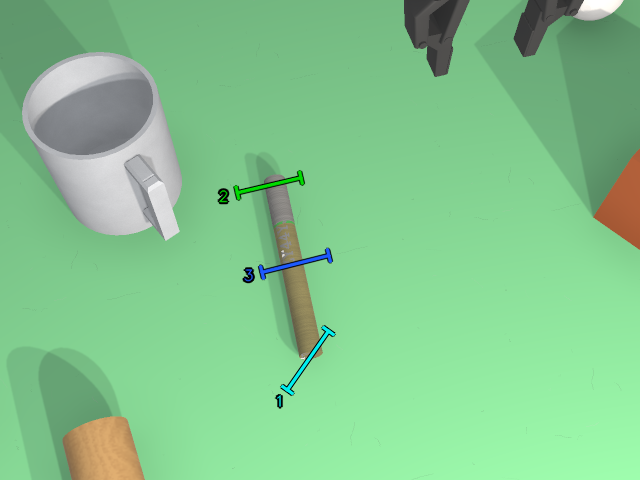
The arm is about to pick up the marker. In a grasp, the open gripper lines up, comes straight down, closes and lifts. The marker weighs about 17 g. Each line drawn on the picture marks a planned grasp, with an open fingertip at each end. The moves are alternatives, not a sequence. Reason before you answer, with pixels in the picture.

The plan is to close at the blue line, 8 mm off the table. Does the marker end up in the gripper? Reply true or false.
Open fingertips: (262, 272) and (328, 255)
Way in: clear.
The fingers overlap it by 8 mm from their tips.
Width at the pads: 16 mm
Once gripped, the pads press on it head-on.
Weight: about 17 g
Center of mass: (291, 262), 2 mm horizontally from the middle of where it's gripped
The pads can hold that.
Answer: true

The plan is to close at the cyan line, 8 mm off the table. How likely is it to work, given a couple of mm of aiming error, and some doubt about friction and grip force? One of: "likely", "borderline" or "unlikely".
Open fingertips: (287, 389) and (328, 331)
Way in: clear.
The fingers overlap it by 8 mm from their tips.
They meet a corner or a slope.
That's too steep for friction to hold.
Answer: unlikely
